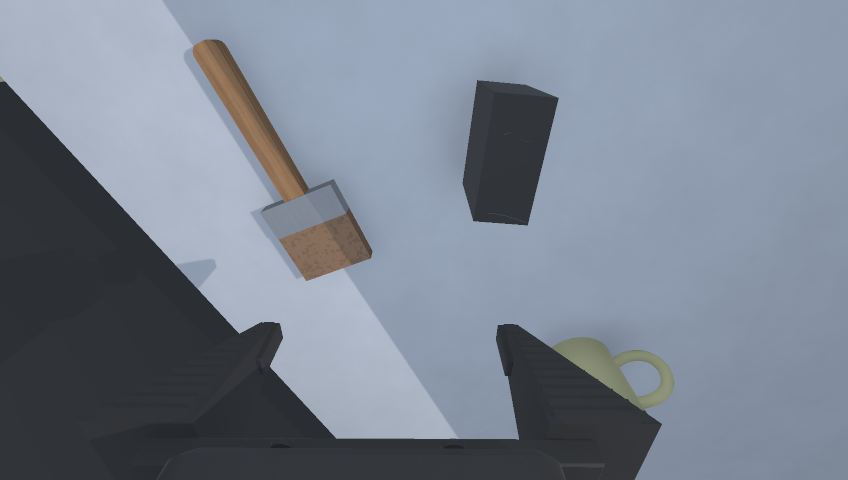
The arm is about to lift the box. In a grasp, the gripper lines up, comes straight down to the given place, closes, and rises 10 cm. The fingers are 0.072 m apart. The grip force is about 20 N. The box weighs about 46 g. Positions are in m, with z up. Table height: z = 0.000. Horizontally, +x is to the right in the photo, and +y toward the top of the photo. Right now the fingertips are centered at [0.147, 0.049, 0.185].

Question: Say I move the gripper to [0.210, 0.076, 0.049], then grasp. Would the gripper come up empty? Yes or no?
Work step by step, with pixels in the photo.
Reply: Open fingertips: [449, 146] and [563, 148]
Their height above the table: 0.049 m
Way in: clear.
The fingers overlap it by 0.022 m from their tips.
Width at the pads: 0.034 m
Once gripped, the pads press on it head-on.
Weight: about 46 g
Center of mass: [501, 149], 0.004 m horizontally from the middle of where it's gripped
The pads can hold that.
Answer: No

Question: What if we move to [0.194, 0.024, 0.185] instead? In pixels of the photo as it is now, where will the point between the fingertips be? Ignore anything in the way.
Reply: [520, 381]

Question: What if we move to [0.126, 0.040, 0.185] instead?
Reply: [331, 351]

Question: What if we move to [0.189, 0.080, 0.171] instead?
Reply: [519, 230]

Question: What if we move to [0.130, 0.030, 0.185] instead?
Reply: [346, 370]

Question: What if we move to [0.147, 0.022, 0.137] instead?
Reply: [399, 305]

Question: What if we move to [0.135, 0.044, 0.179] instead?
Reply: [358, 329]

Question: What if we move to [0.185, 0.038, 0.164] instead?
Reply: [492, 315]

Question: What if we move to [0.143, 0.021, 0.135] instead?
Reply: [392, 304]
